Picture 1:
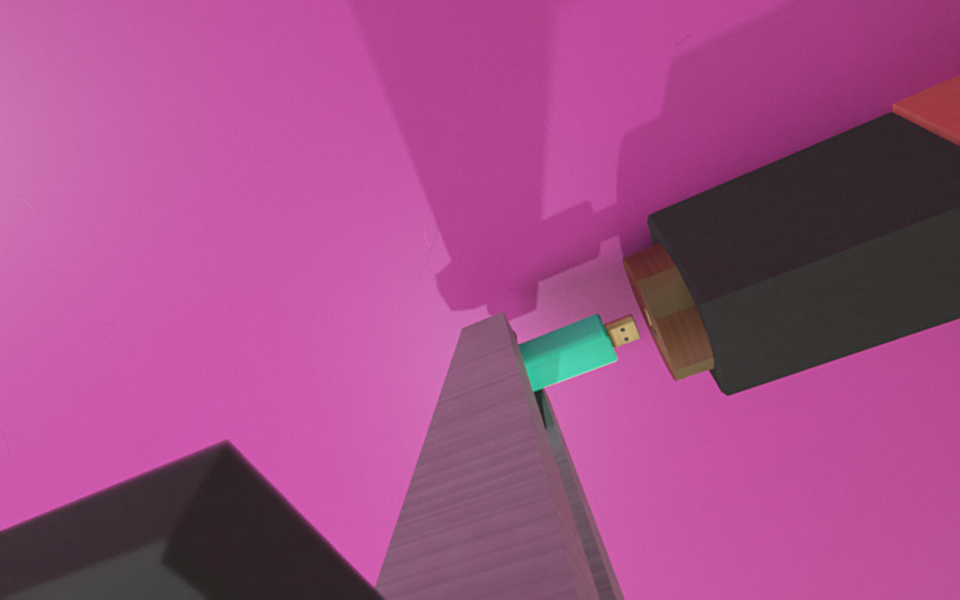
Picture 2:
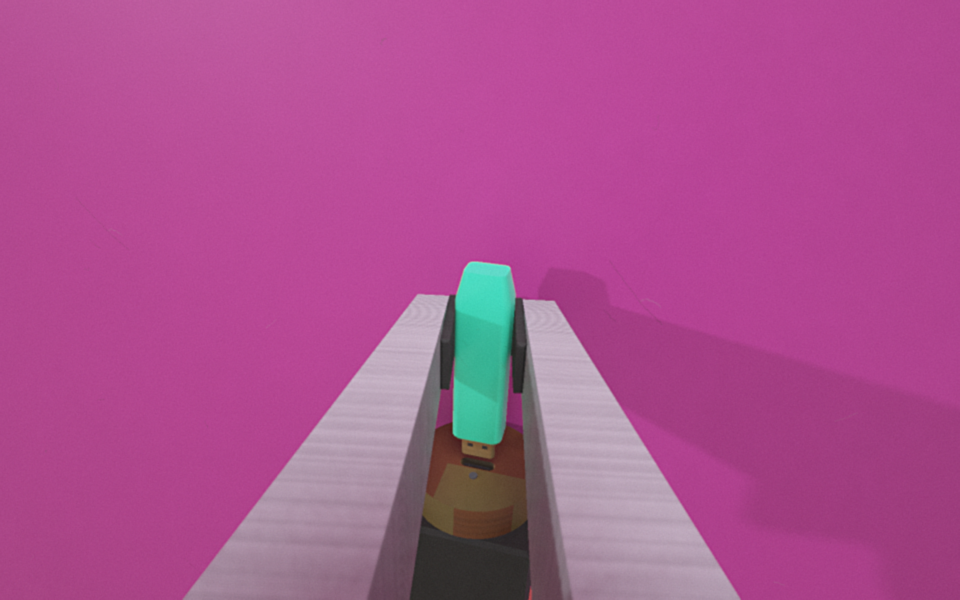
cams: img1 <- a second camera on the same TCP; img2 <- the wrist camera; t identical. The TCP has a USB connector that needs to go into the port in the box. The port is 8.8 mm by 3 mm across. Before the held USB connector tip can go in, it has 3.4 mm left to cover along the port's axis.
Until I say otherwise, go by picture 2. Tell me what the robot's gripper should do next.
It's lined up and straight, so slide it straight in.
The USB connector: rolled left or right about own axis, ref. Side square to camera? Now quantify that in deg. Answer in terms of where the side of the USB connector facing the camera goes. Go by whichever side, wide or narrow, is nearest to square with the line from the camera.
left, 12°
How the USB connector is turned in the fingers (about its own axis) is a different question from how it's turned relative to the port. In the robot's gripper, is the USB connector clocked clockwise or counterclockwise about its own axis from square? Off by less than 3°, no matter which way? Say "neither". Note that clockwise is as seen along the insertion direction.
clockwise
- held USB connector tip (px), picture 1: [636, 325]
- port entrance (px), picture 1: [649, 321]
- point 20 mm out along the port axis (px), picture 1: [572, 350]
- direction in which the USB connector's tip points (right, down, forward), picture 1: [0.90, -0.38, -0.21]
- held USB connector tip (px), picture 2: [478, 453]
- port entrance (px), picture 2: [477, 464]
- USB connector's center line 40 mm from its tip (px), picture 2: [485, 307]
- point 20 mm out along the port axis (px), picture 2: [480, 398]
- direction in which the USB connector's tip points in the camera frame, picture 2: [-0.04, 0.90, 0.42]
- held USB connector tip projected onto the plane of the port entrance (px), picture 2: [477, 463]
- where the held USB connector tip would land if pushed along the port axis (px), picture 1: [649, 320]
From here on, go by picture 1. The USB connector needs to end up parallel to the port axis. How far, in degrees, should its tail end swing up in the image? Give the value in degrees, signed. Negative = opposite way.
0
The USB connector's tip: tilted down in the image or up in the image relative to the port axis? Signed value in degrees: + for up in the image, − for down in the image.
0
